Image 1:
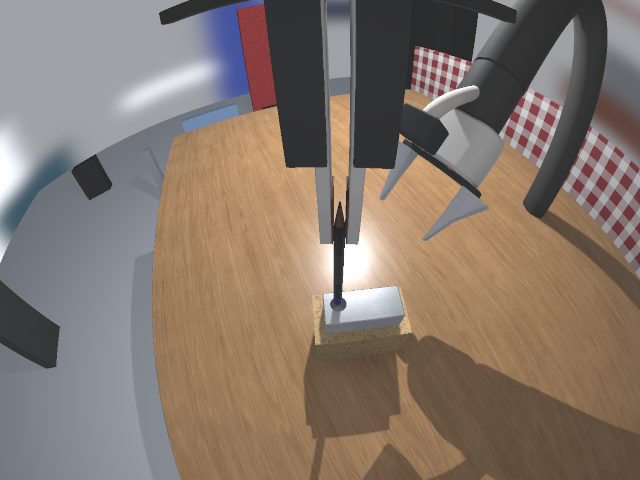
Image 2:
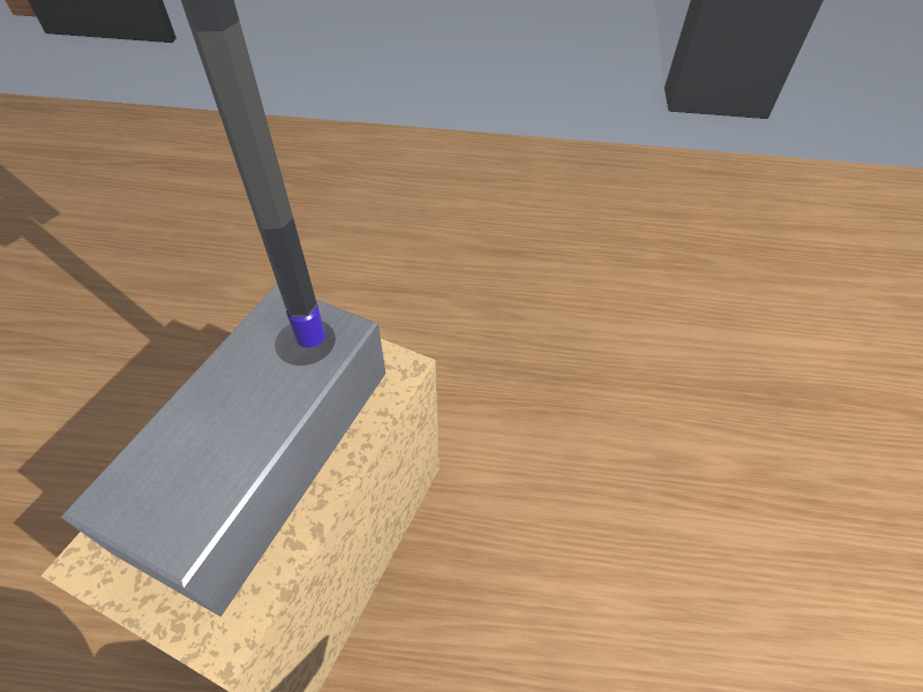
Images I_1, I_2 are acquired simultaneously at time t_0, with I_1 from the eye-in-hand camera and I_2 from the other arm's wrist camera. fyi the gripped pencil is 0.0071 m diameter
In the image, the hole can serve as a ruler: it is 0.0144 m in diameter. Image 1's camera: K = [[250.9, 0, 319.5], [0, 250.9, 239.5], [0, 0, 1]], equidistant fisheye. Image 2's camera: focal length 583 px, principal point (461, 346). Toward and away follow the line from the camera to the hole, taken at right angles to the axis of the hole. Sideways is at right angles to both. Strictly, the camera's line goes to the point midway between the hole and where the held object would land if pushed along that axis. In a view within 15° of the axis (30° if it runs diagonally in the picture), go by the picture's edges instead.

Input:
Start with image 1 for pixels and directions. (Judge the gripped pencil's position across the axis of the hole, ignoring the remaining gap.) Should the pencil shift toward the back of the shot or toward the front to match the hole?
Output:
Toward the front
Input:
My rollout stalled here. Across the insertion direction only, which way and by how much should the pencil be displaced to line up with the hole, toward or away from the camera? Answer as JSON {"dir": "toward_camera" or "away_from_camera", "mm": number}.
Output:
{"dir": "toward_camera", "mm": 1.5}
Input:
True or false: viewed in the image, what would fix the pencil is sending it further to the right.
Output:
True
